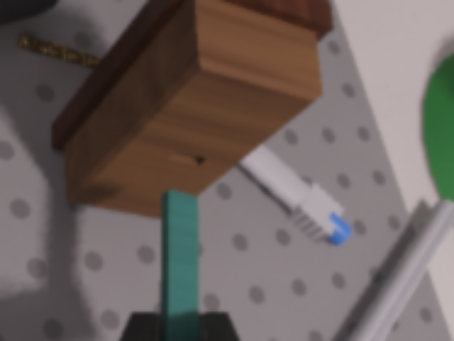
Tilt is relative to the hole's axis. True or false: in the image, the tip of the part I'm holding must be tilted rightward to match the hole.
False
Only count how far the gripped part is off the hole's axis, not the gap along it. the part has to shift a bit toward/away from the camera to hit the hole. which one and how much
away, 2.2 mm
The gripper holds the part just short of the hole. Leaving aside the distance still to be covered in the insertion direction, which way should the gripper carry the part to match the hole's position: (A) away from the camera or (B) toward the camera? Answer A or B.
A
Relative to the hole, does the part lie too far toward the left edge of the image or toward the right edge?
It lies too far toward the left edge.
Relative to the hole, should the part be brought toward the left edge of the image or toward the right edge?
It should be brought toward the right edge.
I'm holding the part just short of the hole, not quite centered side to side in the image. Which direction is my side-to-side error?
Leftward.
